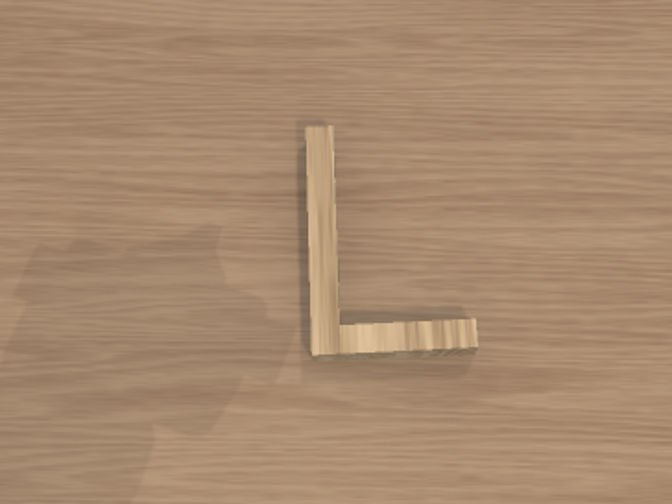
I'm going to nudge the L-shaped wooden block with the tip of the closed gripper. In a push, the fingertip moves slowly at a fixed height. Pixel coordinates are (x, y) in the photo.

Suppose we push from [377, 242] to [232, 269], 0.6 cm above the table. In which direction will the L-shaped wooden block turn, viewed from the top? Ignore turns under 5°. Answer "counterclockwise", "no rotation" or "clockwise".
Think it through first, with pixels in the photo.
In the photo, it goes mostly left.
The center of mass is at [353, 275].
The push's line passes above the center of mass.
Pushing left, above the center of mass, turns it counterclockwise.
Answer: counterclockwise
